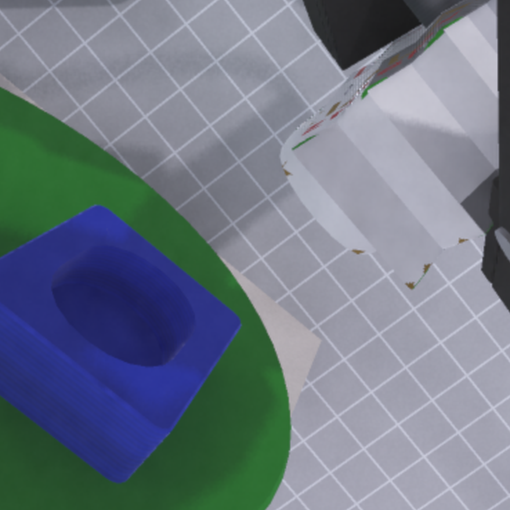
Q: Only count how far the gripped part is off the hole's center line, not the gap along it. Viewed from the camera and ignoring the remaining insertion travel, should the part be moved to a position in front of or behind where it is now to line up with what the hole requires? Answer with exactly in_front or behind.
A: behind
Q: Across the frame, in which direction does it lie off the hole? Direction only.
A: right
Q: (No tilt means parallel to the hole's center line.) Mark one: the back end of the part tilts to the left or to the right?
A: right
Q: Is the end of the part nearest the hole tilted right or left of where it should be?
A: left
